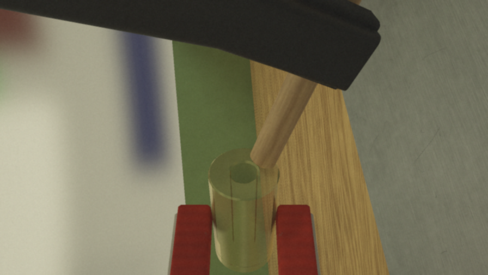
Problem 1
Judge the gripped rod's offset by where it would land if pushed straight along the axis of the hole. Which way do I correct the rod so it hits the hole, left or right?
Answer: left
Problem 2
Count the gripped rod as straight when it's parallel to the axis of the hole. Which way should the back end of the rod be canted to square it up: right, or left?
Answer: It should be canted left.
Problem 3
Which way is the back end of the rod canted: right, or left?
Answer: It's canted right.
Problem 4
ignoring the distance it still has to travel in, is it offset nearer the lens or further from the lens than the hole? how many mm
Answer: further from the lens, 2.5 mm
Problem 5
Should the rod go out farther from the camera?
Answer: No
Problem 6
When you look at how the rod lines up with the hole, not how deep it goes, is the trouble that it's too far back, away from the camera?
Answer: Yes
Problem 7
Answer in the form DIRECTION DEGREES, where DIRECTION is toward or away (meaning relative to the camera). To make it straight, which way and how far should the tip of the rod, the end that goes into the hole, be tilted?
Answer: away 7.9
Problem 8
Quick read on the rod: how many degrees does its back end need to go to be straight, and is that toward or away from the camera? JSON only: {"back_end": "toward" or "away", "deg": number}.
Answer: {"back_end": "toward", "deg": 7.9}
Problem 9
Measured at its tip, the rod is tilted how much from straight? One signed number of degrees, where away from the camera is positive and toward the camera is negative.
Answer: -7.9°
